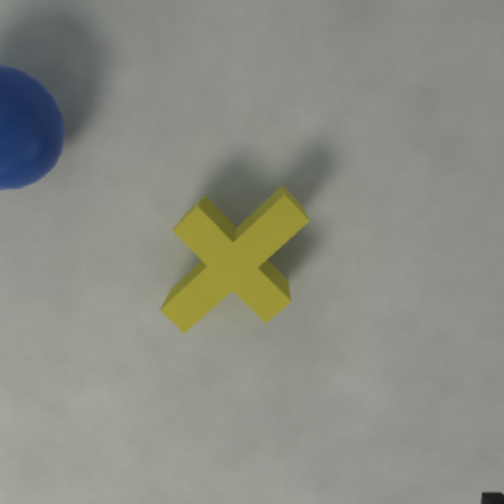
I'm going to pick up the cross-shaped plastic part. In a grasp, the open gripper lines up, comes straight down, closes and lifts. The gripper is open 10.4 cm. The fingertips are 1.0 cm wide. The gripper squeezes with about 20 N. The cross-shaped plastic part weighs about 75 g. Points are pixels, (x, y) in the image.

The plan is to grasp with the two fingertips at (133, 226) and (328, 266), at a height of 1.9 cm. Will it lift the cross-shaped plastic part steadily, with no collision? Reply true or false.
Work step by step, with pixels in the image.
Way in: clear.
The fingers overlap it by 1.5 cm from their tips.
Width at the pads: 5.2 cm
Once gripped, the pads press on it about 20° from head-on.
Weight: about 75 g
Center of mass: (234, 257), 0.8 cm horizontally from the middle of where it's gripped
The pads can hold that.
Answer: true
